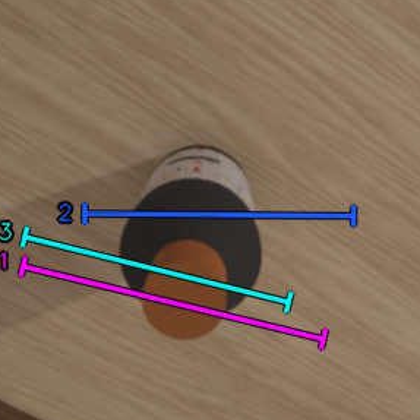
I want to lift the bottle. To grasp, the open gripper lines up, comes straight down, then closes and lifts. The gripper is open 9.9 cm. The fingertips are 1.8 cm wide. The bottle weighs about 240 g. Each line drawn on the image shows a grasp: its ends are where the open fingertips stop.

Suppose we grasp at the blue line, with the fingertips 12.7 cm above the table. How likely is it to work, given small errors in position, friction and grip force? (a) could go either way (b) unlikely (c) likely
b
